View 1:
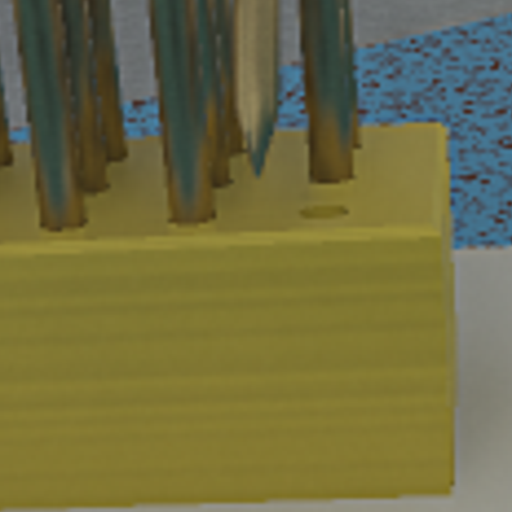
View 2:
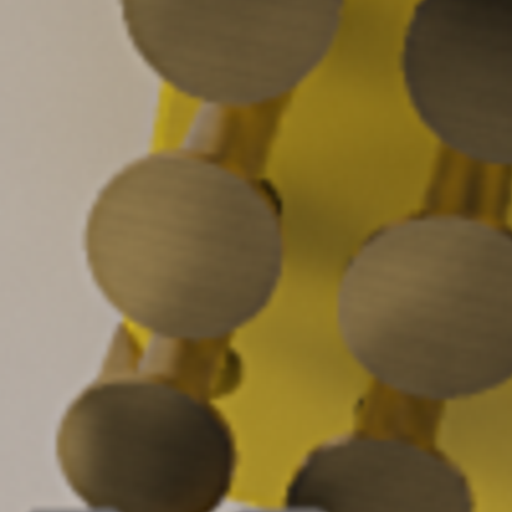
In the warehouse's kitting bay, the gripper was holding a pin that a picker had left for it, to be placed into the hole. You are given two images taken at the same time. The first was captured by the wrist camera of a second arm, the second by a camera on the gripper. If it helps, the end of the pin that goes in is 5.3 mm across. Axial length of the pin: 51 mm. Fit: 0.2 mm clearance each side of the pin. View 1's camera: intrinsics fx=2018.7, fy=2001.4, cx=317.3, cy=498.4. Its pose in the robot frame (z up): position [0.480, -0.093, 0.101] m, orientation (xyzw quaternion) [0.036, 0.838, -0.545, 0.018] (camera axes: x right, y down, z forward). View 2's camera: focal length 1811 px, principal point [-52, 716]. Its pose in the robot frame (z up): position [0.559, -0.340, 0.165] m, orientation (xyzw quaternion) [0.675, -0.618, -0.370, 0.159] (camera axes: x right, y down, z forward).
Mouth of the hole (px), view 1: [323, 212]
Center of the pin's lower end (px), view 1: [257, 176]
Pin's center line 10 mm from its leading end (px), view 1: [257, 85]
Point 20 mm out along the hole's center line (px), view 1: [311, 39]
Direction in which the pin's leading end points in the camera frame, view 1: [0.01, 0.99, 0.11]
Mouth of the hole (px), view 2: [210, 369]
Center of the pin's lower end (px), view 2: [121, 326]
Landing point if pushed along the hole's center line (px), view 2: [140, 284]
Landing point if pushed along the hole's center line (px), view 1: [262, 231]
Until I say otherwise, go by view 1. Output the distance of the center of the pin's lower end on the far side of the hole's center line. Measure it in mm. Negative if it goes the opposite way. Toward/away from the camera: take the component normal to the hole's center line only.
-6.3
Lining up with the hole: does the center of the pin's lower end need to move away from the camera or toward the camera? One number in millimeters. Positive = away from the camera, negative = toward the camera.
6.3
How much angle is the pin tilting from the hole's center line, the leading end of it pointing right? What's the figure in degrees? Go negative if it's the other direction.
-4
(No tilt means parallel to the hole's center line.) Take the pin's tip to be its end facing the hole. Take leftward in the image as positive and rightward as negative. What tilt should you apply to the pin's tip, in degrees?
-4°
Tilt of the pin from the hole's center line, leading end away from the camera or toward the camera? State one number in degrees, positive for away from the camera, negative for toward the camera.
-18
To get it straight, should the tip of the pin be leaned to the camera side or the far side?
Lean it 18° to the far side.
